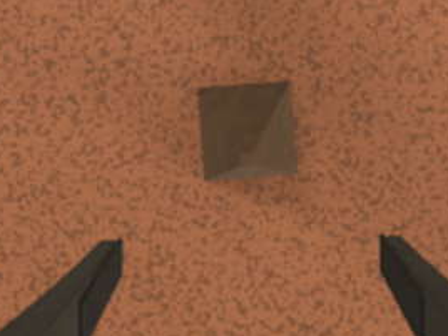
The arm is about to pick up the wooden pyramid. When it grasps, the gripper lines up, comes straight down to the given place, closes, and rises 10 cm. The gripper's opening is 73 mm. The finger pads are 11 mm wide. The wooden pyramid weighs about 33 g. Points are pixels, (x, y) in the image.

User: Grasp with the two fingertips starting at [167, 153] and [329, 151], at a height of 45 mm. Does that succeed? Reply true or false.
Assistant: true
